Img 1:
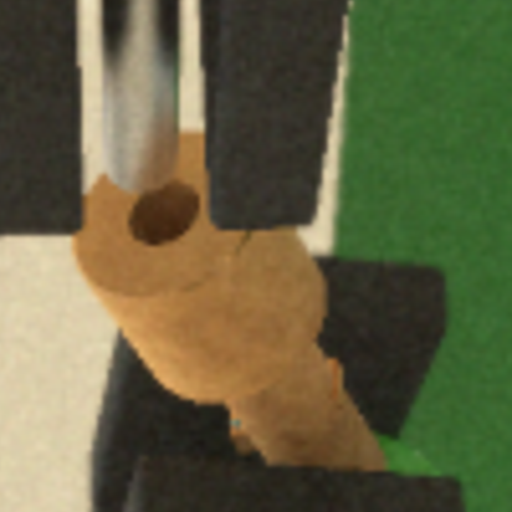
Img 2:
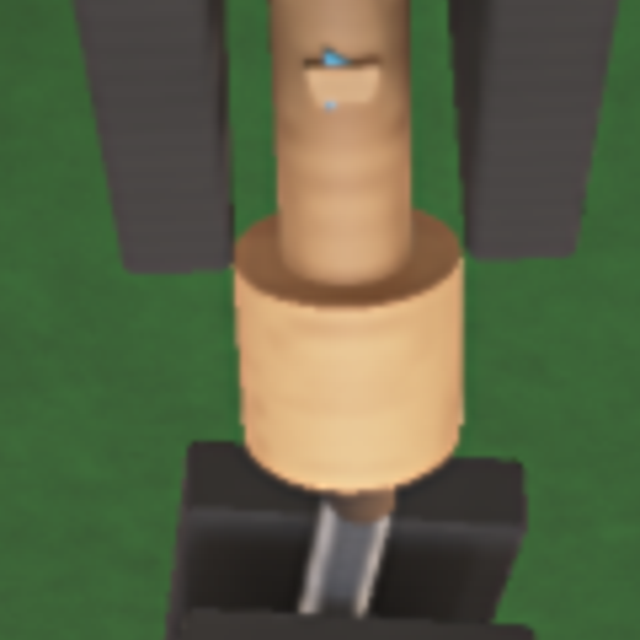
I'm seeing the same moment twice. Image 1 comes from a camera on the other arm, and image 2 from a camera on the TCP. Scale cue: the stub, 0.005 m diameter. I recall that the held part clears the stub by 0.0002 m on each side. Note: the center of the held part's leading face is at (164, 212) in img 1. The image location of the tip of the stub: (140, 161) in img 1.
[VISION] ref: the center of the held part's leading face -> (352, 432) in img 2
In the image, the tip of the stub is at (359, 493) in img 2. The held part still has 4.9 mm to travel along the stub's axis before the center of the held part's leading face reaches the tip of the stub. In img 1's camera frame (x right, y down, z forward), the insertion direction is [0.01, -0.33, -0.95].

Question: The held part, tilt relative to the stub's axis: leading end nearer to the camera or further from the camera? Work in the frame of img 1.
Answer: Further

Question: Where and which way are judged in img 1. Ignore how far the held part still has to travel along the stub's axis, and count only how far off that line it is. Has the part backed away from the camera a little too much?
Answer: No

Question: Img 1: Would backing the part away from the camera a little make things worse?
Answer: No

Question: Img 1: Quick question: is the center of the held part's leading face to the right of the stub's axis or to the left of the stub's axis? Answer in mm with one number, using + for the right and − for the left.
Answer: +1.7

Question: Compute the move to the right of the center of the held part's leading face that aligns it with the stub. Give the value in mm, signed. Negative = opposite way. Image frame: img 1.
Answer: -1.7

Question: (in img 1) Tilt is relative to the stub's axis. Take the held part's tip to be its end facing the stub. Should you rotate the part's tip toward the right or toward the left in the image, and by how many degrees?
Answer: Toward the right, 24°

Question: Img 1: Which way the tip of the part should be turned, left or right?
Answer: It should be turned to the right.

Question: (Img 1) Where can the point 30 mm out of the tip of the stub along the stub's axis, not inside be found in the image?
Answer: (140, 363)

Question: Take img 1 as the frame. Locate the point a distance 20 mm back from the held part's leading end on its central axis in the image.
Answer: (265, 364)

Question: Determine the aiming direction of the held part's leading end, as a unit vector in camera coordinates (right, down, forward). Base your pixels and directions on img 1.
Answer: [-0.39, -0.42, -0.82]

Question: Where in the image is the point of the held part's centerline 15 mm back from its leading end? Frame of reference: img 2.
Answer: (346, 229)

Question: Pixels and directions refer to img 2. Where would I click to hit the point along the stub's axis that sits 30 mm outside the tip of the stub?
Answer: (429, 208)

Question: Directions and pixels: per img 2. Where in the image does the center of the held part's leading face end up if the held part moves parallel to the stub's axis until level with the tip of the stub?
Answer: (343, 472)

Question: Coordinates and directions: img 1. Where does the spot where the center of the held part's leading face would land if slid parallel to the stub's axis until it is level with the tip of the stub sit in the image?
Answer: (165, 174)

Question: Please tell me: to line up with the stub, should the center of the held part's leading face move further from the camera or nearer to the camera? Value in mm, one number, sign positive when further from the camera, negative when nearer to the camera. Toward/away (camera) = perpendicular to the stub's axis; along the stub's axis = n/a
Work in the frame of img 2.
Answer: -1.3

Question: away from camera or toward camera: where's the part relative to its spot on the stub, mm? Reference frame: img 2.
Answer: away from camera, 1.3 mm

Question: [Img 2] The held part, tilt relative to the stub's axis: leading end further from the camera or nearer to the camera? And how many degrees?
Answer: 21° nearer

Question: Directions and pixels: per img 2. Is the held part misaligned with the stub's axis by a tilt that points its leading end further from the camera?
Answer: No
